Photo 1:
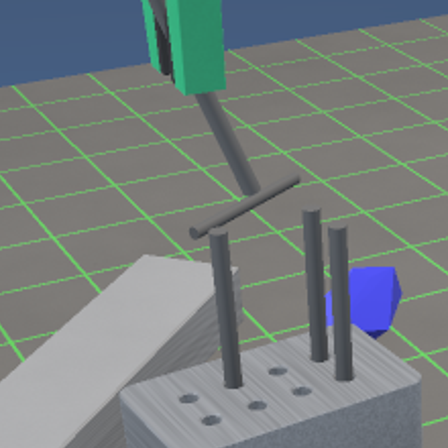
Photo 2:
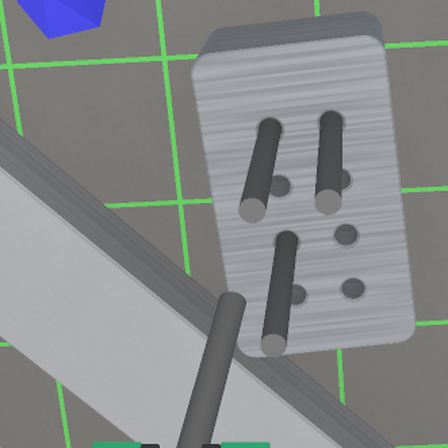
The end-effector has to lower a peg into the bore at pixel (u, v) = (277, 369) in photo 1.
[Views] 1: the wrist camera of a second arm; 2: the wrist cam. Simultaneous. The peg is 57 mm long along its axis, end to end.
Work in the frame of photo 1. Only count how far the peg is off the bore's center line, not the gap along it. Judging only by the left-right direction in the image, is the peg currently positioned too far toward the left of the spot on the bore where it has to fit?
Yes
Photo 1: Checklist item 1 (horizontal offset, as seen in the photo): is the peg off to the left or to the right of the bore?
Left
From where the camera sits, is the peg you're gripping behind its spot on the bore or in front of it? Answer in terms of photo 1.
Behind
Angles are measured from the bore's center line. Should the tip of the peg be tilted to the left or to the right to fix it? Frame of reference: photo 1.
The tip should be tilted to the left.
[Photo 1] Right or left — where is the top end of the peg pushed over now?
It is pushed over to the left.
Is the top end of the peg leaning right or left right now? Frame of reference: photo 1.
Left
